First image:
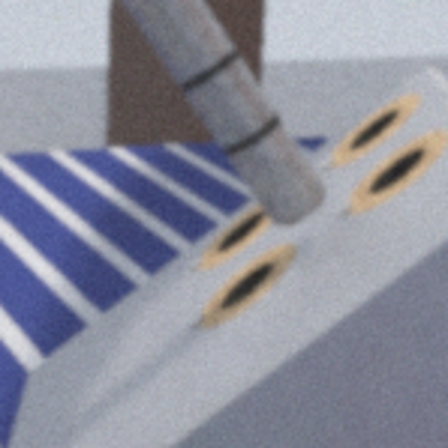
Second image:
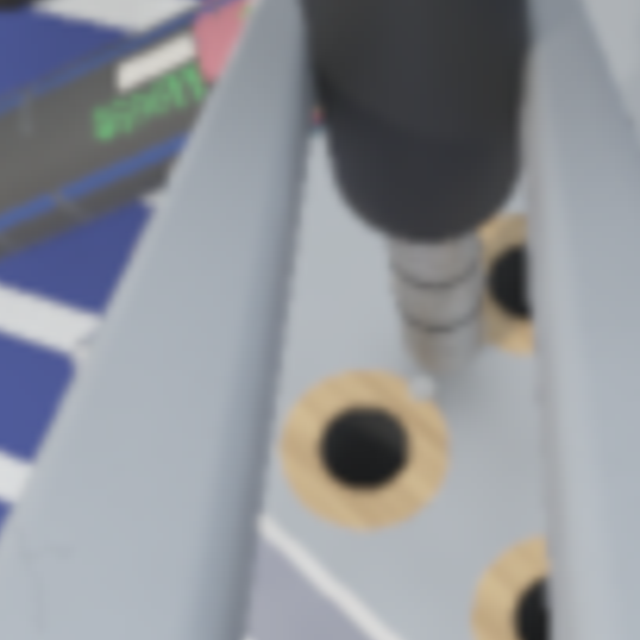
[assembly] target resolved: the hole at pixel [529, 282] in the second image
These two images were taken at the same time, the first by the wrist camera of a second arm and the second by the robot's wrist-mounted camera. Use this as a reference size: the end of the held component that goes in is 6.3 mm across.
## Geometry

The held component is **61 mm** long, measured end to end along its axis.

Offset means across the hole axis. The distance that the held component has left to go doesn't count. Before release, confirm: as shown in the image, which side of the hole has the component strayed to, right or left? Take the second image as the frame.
Left
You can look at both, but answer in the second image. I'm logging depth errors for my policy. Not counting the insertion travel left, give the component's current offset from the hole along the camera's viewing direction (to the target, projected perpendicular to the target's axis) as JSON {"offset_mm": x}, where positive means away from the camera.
{"offset_mm": -7}
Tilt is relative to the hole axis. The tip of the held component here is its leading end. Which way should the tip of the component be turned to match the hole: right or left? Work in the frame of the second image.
Left
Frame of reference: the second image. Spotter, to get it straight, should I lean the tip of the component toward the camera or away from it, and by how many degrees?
Toward the camera, 6°
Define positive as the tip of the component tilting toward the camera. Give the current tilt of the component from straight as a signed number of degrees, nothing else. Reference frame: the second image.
-6
